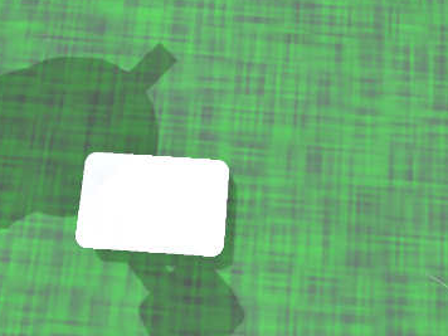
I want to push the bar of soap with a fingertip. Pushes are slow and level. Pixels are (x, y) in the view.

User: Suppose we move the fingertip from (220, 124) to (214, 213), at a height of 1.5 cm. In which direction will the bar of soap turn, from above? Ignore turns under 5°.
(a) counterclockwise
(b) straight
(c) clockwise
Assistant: c
